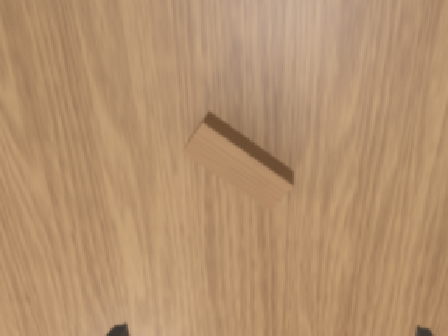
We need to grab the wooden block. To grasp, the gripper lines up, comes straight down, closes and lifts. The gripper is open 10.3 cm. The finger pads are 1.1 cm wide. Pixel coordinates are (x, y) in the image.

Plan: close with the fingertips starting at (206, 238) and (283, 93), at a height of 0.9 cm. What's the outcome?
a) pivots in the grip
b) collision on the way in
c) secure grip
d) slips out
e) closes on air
c
